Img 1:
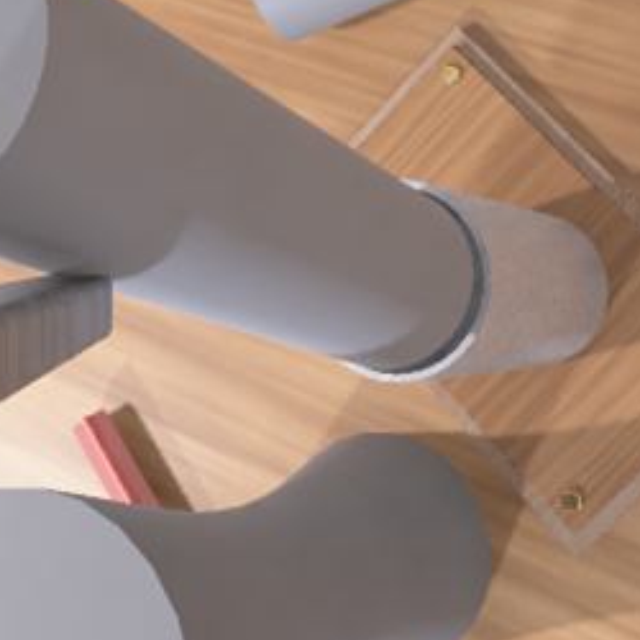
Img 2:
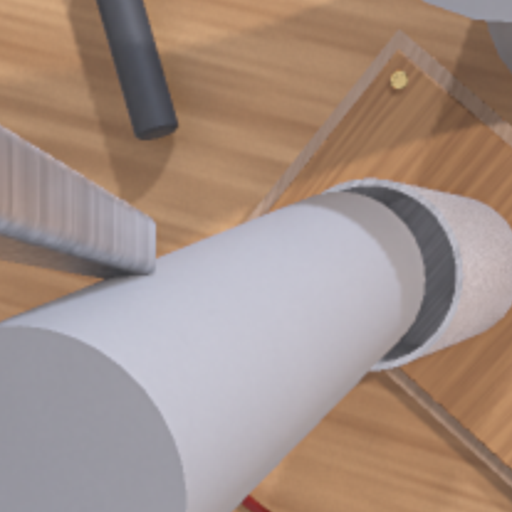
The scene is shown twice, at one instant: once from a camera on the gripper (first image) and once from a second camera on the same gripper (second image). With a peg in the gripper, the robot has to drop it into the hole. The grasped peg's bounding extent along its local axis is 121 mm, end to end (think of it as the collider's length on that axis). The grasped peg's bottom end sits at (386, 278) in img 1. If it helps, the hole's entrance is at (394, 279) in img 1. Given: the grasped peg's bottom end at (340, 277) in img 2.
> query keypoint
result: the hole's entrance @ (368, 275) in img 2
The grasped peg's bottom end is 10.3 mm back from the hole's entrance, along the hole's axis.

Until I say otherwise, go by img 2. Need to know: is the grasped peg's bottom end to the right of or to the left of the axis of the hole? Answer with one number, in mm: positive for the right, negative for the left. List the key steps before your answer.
Tip at (340, 277), hole at (368, 275)
Gap along the axis ≈ 10.3 mm
Pushed straight in, it lands at (354, 276)
Its miss has a component of 13.9 px to the left
Scale that way ≈ 5.14 px/mm
Offset = 13.9 / 5.14 = 2.7 mm
Answer: -2.7
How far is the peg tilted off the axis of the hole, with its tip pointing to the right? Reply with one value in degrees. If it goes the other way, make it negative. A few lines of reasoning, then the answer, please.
Tip at (340, 277)
50 mm back along its center line: (257, 333)
If it were straight, that would be at (252, 285)
The difference has a component of 3.8 px to the right
At about 6.51 px/mm, that's 3.8 / 6.51 = 0.6 mm
Its back end leans asin(0.6 / 50) = 1° that way, so its tip points to the left
Answer: -1
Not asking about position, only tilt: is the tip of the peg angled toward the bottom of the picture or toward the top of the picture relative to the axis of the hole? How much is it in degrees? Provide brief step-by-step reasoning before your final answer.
Tip at (340, 277)
50 mm back along its center line: (257, 333)
If it were straight, that would be at (252, 285)
The difference has a component of 48.4 px toward the bottom of the picture
At about 6.85 px/mm, that's 48.4 / 6.85 = 7.1 mm
Its back end leans asin(7.1 / 50) = 8° that way, so its tip points toward the top of the picture
Answer: 8° up
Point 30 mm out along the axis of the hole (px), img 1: (324, 274)
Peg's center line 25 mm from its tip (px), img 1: (326, 250)
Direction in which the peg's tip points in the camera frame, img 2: [0.25, -0.28, 0.93]
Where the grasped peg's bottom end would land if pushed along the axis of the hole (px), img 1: (408, 279)
